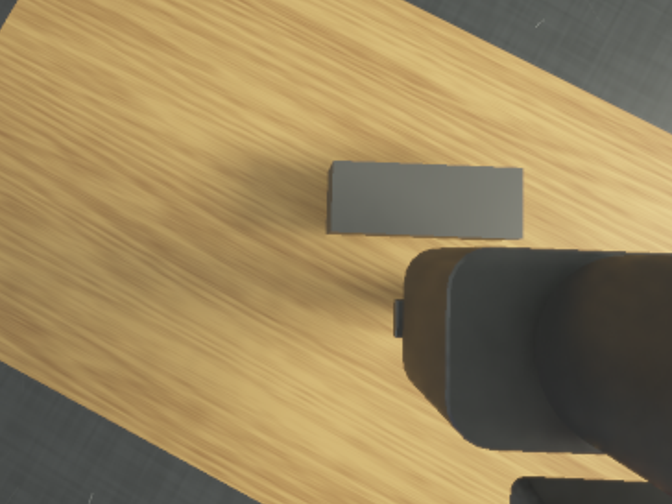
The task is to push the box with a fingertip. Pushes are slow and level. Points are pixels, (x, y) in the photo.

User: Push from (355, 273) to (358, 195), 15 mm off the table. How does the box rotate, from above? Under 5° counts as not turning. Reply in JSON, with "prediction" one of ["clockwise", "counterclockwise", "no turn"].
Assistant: {"prediction": "clockwise"}
